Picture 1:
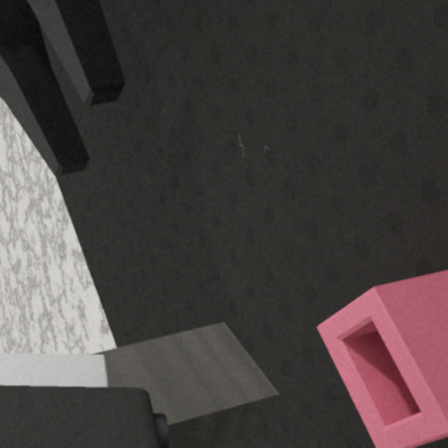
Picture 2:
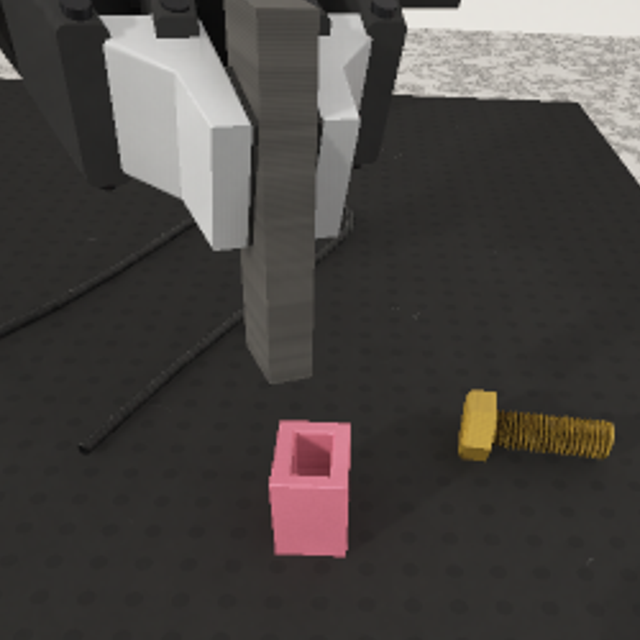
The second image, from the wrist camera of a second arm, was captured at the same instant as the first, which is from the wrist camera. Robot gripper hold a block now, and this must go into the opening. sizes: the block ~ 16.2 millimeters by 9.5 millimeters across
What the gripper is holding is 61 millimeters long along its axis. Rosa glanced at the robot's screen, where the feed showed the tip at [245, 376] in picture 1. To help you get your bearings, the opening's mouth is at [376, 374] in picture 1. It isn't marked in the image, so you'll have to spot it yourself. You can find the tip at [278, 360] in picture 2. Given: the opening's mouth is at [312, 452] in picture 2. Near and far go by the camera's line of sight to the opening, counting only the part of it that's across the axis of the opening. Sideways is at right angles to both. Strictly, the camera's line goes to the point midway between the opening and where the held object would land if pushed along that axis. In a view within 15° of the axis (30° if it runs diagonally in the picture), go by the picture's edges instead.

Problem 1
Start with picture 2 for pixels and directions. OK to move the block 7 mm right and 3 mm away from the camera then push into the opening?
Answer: Not yet. Tilt the block's rear end 2 degrees left, pivoting on its tip. Roll it 26 degrees clockwise, as seen from its rear end. Then make that move, and guide it straight in.
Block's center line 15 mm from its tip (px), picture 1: [162, 398]
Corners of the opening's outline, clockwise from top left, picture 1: [338, 340], [369, 320], [418, 412], [382, 427]
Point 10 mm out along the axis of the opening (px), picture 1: [330, 386]
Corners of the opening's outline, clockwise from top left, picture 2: [295, 430], [333, 432], [330, 474], [289, 473]
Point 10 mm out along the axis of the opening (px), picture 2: [311, 420]
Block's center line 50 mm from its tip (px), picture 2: [271, 84]
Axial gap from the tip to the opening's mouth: 29 mm
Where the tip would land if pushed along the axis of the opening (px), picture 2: [285, 461]
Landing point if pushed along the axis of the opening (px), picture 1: [386, 340]
